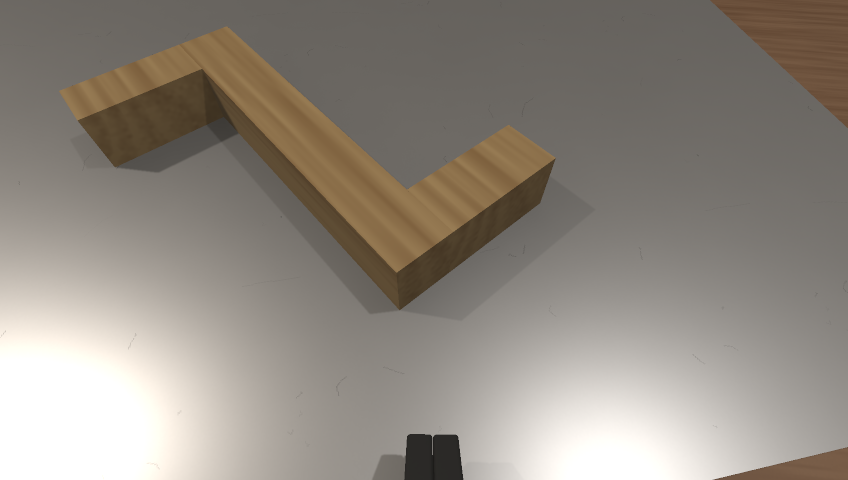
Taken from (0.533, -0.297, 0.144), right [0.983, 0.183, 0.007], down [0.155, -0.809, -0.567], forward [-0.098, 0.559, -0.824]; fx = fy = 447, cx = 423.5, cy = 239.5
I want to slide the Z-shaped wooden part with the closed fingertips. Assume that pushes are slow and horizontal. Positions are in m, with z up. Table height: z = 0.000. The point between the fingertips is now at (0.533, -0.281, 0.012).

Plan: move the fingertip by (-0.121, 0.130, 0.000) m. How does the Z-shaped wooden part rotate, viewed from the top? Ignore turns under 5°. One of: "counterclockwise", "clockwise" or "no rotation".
no rotation
